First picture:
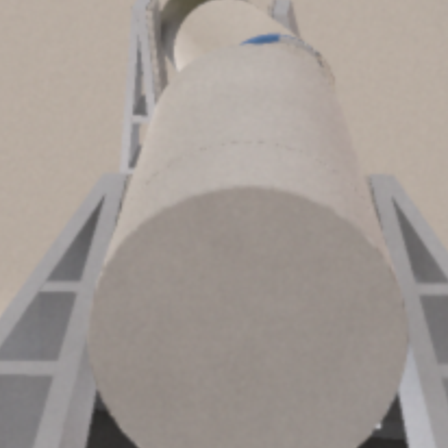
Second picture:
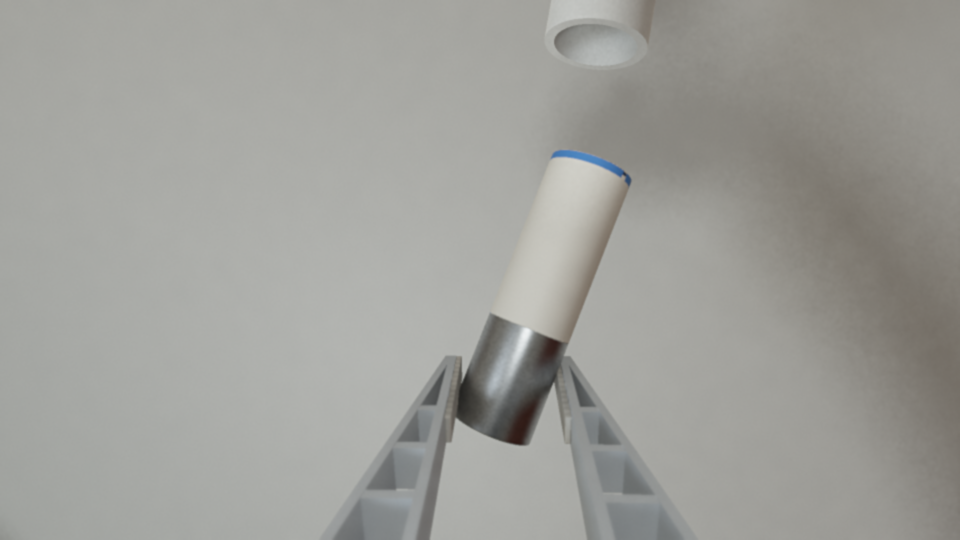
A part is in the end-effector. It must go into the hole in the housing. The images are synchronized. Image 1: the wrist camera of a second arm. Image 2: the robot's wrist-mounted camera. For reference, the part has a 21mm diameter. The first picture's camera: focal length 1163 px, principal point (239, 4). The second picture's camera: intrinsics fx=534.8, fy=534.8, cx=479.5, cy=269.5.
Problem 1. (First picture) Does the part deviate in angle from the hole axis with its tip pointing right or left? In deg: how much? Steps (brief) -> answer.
Tip at (274, 99)
50 mm back along its center line: (220, 44)
If it were straight, that would be at (269, 42)
The difference has a component of 48.7 px left
At about 4.89 px/mm, that's 48.7 / 4.89 = 10.0 mm
Its rear end leans asin(10.0 / 50) = 12° that way, so its tip points right
Answer: right, 12°
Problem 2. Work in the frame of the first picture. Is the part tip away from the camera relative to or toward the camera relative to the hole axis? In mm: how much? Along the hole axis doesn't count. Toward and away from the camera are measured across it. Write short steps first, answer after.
The first picture: tip at (274, 99), hole at (248, 141)
The second picture: tip at (591, 167), hole at (594, 46)
Let g be the gap along the axis, d the offset away from the first picture's camera, and s the offset to the right in the first picture
s ≈ 4.1 mm
In the first picture it looks 6.6 mm out along the axis: 0.27 g - 0.96 d + 0.05 s = 6.6
In the second picture it looks 28.0 mm out along the axis: 0.89 g - 0.45 d + 0.06 s = 28.0
Solving: g = 32.4 mm, d = 2.5 mm
Answer: away, 2.5 mm
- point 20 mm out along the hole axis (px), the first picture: (248, 105)
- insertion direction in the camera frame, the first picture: [-0.01, 0.15, -0.99]
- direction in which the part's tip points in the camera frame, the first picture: [0.19, 0.15, -0.97]
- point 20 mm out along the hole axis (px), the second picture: (582, 120)
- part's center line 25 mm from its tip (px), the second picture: (555, 258)
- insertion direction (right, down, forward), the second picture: [0.18, -0.98, 0.06]
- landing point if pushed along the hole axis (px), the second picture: (612, 44)
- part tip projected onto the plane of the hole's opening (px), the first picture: (279, 156)
